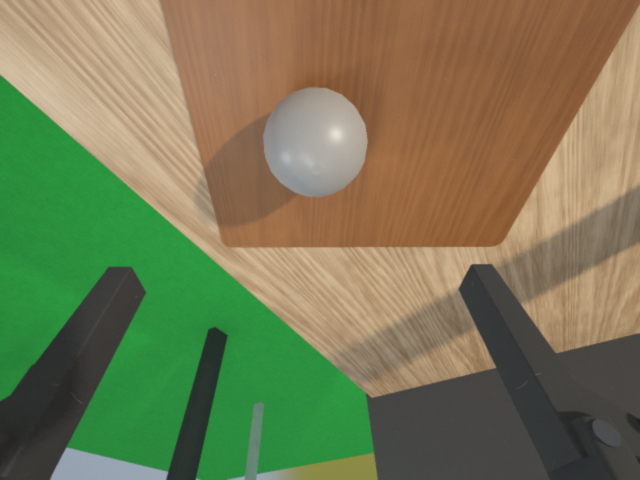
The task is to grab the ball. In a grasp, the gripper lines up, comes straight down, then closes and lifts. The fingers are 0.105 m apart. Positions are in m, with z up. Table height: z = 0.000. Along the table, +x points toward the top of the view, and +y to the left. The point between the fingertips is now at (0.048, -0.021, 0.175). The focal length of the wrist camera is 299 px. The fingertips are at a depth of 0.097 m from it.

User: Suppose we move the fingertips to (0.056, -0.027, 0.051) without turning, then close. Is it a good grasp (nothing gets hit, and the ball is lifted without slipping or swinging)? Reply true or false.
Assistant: false

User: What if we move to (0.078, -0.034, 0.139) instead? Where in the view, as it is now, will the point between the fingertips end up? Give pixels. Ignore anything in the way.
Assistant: (339, 141)

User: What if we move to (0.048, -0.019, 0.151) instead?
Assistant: (300, 231)

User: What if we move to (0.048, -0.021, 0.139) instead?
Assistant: (305, 212)

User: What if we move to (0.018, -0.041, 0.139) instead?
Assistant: (347, 261)

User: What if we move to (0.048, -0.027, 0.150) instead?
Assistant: (319, 228)

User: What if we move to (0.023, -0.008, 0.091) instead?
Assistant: (284, 199)

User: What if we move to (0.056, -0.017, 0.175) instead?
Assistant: (290, 262)

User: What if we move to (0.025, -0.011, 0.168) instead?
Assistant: (281, 303)
